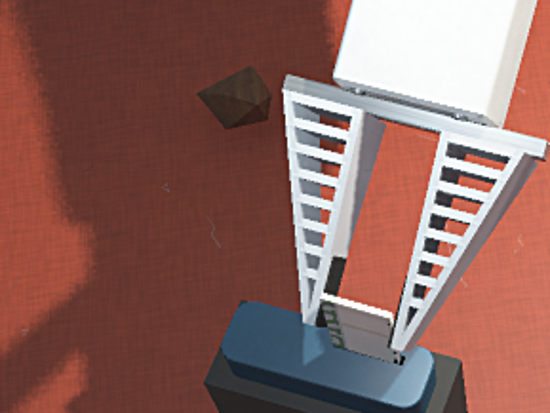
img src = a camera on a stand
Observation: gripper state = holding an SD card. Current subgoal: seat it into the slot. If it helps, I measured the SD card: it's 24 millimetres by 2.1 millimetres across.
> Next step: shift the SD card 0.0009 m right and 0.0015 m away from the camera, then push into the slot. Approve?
Yes. It's already straight, so go ahead.
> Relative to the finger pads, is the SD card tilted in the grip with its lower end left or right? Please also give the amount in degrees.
0°
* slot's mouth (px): [369, 351]
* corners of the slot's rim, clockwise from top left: [336, 337], [405, 356], [402, 365], [332, 346]
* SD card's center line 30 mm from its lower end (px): [356, 308]
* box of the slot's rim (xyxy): [332, 337, 405, 365]
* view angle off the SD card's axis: 29°
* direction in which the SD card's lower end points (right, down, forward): [0.03, 0.45, 0.89]
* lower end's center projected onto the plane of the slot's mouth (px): [367, 356]
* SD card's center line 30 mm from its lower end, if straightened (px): [355, 310]
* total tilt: 1°
